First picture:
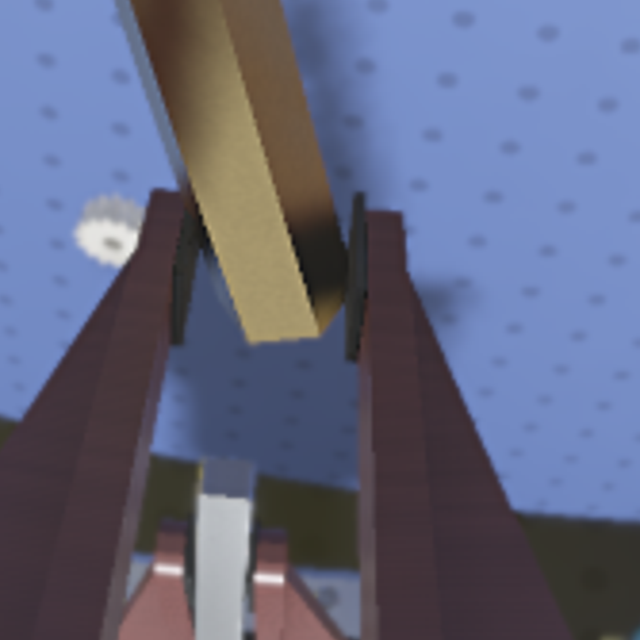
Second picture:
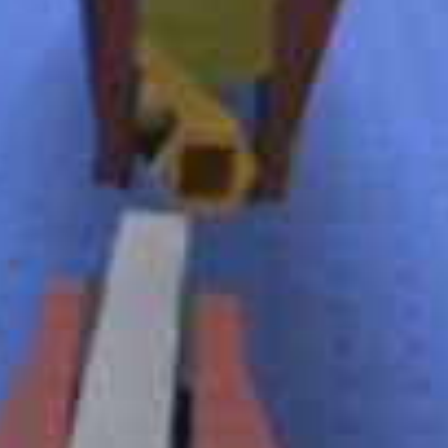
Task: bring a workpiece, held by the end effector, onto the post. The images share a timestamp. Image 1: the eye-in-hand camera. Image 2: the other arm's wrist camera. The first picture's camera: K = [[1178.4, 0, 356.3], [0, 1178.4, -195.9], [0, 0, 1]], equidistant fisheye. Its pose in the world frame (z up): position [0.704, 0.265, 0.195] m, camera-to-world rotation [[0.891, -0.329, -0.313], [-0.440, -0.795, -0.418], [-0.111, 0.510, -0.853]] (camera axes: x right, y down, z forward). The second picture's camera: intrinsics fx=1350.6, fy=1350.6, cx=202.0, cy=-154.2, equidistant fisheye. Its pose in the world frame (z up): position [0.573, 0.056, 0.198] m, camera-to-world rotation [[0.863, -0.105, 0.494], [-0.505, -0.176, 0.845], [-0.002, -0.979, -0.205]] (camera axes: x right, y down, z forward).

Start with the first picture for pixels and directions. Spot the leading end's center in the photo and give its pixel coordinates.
(288, 296)
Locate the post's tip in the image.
(226, 477)
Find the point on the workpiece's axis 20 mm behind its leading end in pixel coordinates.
(240, 146)
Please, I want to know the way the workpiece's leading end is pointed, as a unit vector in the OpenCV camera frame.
[0.18, 0.90, 0.39]
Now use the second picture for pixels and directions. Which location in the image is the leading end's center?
(206, 170)
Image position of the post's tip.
(153, 242)
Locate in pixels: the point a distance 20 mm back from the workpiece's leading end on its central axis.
(167, 124)
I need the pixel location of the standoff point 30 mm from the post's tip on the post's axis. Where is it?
(166, 156)
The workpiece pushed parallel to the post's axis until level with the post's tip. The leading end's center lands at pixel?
(201, 263)
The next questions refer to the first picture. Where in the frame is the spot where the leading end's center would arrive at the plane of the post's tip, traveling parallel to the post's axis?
(270, 470)
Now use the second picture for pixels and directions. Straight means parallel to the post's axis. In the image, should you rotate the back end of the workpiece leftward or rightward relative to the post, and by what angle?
Rightward, 16°
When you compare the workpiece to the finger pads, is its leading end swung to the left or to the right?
right
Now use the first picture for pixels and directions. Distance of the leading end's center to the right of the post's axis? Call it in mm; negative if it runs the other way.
5
